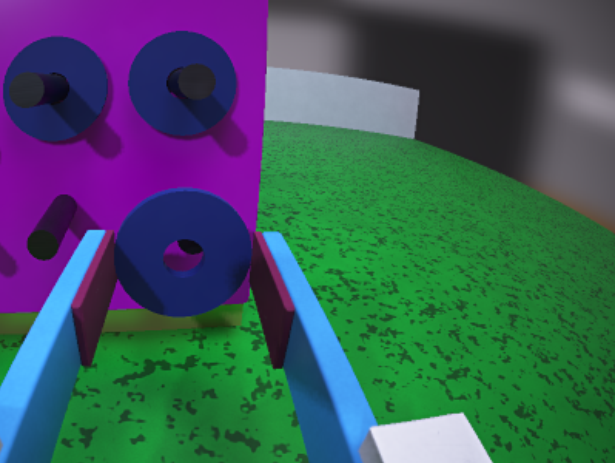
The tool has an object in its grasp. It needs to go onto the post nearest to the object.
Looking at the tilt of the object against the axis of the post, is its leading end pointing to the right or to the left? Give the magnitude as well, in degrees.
0°
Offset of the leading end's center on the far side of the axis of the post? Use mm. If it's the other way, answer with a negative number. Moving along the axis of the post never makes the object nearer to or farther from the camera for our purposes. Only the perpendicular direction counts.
0.2
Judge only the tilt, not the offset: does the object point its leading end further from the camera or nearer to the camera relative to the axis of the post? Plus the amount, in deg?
0°
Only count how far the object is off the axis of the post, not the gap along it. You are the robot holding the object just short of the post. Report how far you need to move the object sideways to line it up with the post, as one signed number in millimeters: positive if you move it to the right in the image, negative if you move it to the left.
+4.6 mm
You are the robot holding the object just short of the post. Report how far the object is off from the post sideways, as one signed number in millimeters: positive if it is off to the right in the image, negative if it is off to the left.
-4.6 mm
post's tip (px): [194, 239]
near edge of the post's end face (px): [189, 224]
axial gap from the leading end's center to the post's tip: 7.0 mm
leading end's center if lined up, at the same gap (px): [197, 248]
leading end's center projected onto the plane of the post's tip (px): [180, 243]
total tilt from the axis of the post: 0°
